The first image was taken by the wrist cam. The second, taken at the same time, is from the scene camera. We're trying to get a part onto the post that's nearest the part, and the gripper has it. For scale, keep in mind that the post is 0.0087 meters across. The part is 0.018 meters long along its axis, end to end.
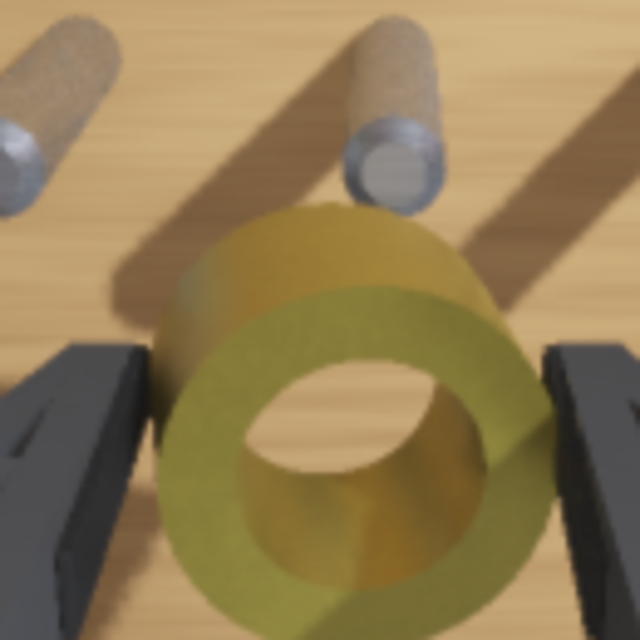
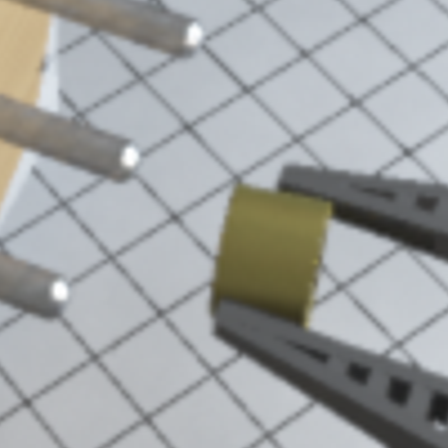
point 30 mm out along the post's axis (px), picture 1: [393, 295]
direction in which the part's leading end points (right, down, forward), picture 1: [-0.15, -0.40, 0.90]
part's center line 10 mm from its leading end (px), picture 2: [275, 260]
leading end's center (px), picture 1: [327, 373]
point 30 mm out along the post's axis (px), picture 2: [284, 219]
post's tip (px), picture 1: [393, 174]
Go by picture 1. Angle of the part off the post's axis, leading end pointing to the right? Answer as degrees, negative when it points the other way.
-9
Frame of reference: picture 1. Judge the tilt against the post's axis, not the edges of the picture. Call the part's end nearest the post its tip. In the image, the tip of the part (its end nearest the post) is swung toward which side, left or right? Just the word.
left
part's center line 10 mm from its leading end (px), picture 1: [345, 428]
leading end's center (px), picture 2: [223, 249]
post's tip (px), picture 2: [136, 165]
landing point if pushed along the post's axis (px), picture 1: [336, 285]
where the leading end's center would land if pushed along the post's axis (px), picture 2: [126, 213]
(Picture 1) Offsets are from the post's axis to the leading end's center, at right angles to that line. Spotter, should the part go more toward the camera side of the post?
Yes
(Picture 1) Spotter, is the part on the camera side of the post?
No
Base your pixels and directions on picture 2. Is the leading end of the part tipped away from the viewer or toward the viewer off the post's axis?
toward
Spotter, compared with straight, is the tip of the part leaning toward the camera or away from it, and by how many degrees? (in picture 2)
Toward the camera, 5°
